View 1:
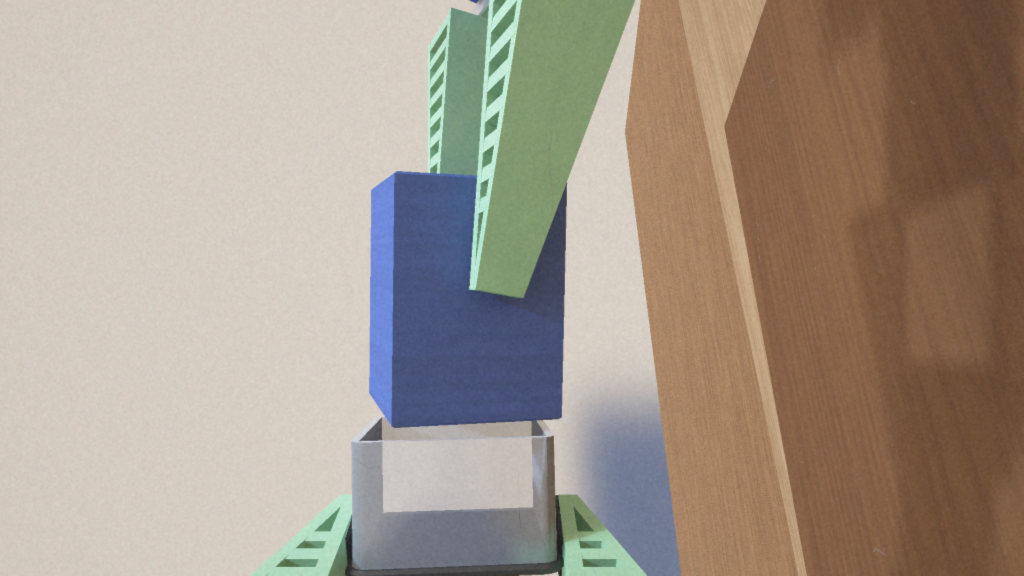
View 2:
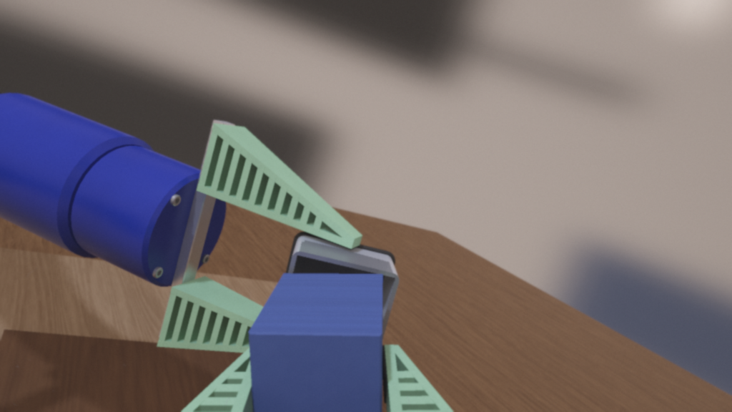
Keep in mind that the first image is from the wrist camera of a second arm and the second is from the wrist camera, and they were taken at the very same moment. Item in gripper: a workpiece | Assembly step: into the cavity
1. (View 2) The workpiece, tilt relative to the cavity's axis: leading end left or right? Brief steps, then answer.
Leading end at [334, 319]
50 mm back along its center line: [316, 391]
If it were straight, that would be at [333, 389]
The difference has a component of 16.3 px left
At about 3.54 px/mm, that's 16.3 / 3.54 = 4.6 mm
Its tail end leans asin(4.6 / 50) = 5° that way, so its leading end points right
Final answer: right
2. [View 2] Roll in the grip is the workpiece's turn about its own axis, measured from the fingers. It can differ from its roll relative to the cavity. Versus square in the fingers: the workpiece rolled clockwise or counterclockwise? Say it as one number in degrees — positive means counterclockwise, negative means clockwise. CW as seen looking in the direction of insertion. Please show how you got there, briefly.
Across its leading end, its midline runs from [287, 319] to [381, 320]
Square in the fingers, that would run from [287, 319] to [381, 320]
So it's rolled about 0°
Final answer: 0
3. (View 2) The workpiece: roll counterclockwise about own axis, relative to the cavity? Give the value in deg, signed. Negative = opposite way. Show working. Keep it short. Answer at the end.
Across its leading end, its midline runs from [287, 319] to [381, 320]
Matched to the cavity, that would run from [288, 307] to [379, 331]
So it's rolled about 15° counterclockwise
Final answer: 15
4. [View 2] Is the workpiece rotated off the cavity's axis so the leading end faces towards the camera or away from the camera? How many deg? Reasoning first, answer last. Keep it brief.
Leading end at [334, 319]
50 mm back along its center line: [316, 391]
If it were straight, that would be at [333, 389]
The difference has a component of 2.4 px away from the camera
At about 3.24 px/mm, that's 2.4 / 3.24 = 0.7 mm
Its tail end leans asin(0.7 / 50) = 1° that way, so its leading end points towards the camera
Final answer: towards, 1 degree
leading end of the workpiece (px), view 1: [458, 406]
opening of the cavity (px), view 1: [455, 425]
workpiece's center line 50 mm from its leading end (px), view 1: [462, 190]
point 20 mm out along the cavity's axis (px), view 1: [453, 339]
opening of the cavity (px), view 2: [334, 313]
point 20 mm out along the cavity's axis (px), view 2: [334, 335]
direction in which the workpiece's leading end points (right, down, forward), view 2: [0.04, -0.20, 0.98]
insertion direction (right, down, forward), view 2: [-0.05, -0.19, 0.98]
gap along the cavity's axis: 4.3 mm
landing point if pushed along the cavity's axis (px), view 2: [334, 315]
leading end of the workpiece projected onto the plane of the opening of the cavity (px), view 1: [458, 425]
